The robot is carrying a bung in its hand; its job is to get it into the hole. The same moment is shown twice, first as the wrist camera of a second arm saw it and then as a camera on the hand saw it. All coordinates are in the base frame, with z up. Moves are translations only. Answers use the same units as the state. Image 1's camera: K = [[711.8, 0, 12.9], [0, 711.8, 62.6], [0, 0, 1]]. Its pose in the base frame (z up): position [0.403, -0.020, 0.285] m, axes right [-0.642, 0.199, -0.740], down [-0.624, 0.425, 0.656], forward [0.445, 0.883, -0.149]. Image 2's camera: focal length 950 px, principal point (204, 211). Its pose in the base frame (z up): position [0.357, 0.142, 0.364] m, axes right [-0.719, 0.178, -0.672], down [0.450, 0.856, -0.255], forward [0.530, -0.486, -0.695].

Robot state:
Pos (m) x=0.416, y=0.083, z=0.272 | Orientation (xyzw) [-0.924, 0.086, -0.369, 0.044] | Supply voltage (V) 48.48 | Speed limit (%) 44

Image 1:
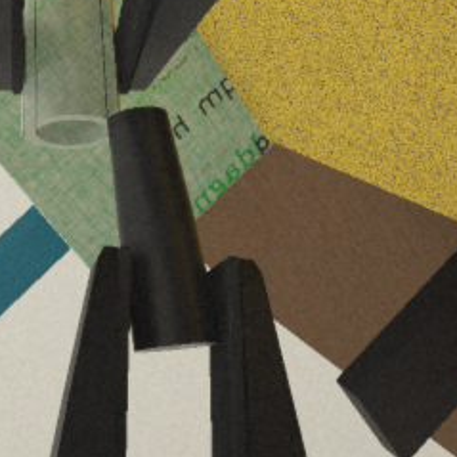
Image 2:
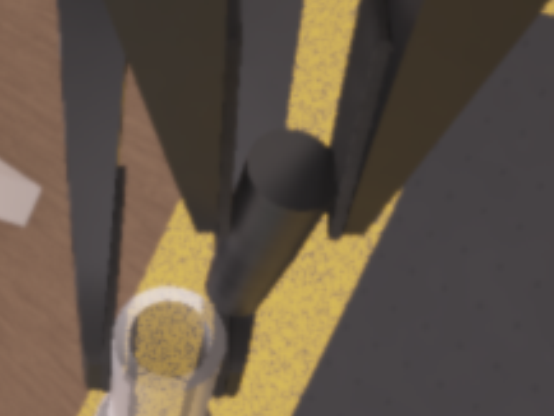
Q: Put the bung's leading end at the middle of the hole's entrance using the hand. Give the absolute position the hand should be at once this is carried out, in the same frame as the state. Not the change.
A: x=0.424, y=0.089, z=0.280
